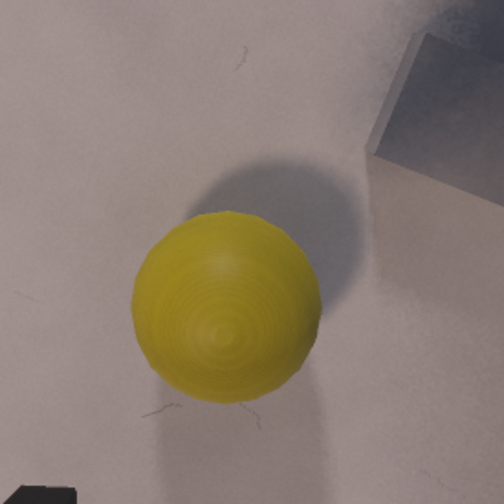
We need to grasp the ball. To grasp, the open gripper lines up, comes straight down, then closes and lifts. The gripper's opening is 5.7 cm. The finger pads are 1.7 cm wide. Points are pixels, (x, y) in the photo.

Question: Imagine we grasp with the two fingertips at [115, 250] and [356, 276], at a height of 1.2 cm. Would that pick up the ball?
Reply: Yes
